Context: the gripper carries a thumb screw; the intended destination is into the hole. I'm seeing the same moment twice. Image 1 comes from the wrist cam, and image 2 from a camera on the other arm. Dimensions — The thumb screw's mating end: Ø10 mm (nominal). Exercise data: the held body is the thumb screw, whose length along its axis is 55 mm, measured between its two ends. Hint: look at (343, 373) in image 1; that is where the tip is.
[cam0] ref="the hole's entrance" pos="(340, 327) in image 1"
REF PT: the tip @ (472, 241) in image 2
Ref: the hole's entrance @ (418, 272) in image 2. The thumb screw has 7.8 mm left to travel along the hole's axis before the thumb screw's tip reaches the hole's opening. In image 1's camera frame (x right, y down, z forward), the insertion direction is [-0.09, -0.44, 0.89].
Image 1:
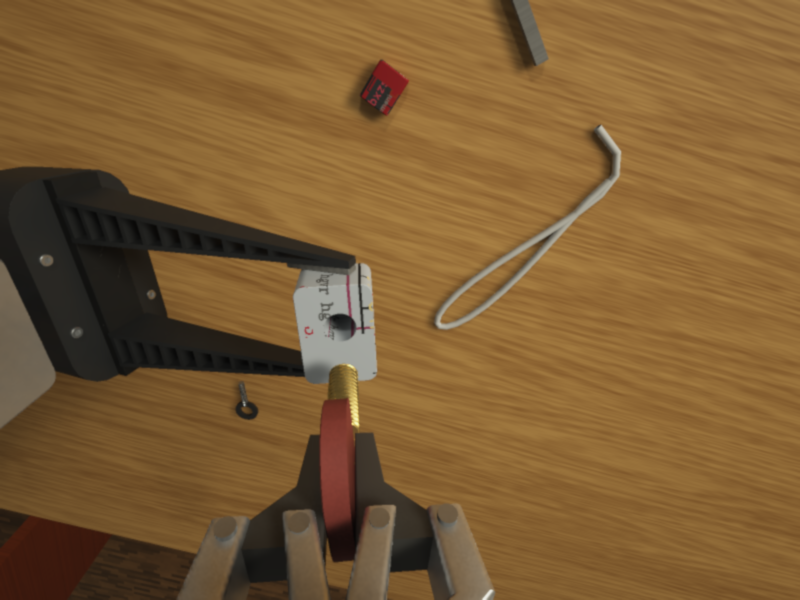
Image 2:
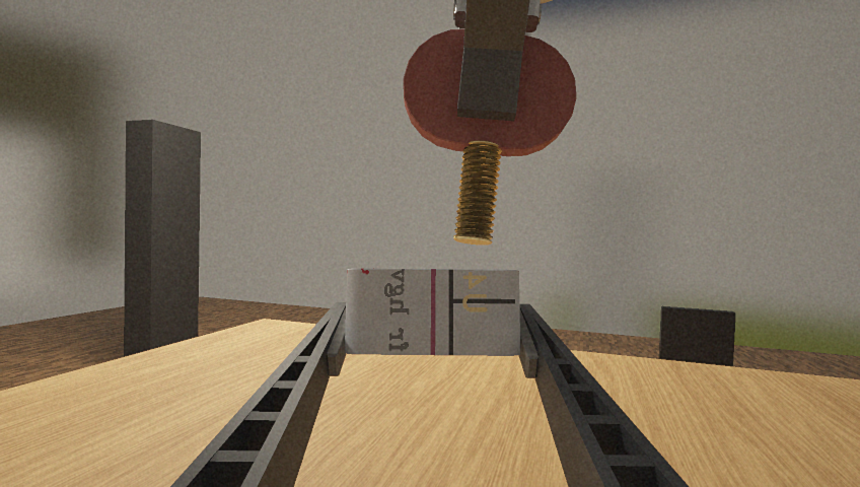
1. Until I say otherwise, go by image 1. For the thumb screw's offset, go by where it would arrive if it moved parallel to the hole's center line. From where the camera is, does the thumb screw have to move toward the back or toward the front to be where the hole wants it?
front
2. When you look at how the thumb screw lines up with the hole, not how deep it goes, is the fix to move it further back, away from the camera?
No
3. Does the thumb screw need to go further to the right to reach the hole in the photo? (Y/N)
N
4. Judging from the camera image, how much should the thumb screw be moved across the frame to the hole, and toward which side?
2.0 mm toward the left
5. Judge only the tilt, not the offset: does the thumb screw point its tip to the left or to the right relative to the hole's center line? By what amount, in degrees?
1° left
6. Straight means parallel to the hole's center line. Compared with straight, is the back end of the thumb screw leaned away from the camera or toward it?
Away from the camera
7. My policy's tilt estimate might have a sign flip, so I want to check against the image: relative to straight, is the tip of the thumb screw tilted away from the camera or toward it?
The tip is tilted toward the camera.
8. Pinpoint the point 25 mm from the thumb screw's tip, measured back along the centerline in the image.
(342, 433)
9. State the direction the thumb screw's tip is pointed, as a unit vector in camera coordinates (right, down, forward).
[-0.10, -0.54, 0.84]
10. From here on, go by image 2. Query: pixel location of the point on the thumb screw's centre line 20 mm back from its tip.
(480, 164)
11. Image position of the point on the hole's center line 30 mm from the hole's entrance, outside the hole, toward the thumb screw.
(419, 155)
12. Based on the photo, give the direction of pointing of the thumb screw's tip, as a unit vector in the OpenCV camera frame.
[-0.11, 0.98, -0.13]
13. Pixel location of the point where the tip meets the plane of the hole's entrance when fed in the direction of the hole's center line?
(472, 273)
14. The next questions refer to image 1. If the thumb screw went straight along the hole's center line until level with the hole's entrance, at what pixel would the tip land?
(344, 360)
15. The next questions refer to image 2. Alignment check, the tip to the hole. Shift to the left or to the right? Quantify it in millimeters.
13.5 mm left
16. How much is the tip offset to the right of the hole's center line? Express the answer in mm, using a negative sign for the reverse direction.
13.5
